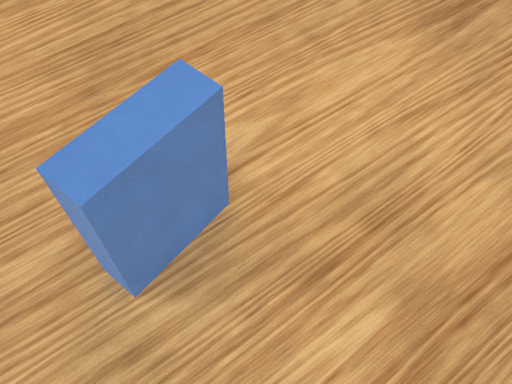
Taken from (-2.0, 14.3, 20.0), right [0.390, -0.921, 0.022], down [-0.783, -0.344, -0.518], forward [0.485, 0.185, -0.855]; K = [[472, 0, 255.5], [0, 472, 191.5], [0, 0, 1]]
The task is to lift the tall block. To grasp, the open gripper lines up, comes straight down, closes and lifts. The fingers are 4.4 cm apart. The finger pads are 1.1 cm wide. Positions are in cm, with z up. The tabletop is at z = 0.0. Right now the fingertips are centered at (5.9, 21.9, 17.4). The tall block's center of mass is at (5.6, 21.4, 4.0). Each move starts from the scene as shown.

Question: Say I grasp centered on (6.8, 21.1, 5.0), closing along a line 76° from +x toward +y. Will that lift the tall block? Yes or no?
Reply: Yes

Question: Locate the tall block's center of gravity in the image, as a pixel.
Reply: (155, 190)

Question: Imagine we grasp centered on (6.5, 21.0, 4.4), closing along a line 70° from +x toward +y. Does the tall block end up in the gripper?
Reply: Yes.

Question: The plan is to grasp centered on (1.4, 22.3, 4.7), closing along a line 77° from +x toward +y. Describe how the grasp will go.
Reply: The fingers miss it, and close on air.

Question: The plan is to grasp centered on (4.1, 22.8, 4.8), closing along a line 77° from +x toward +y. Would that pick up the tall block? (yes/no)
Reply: yes
